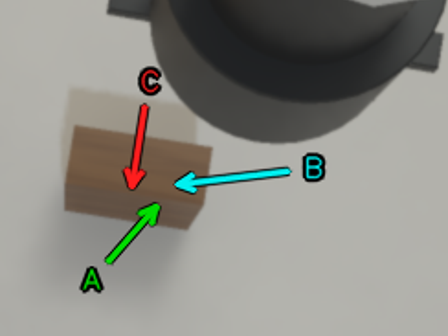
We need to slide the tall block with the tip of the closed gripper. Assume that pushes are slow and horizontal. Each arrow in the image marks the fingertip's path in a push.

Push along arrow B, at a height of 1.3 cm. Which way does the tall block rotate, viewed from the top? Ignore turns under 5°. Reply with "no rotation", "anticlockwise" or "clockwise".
no rotation
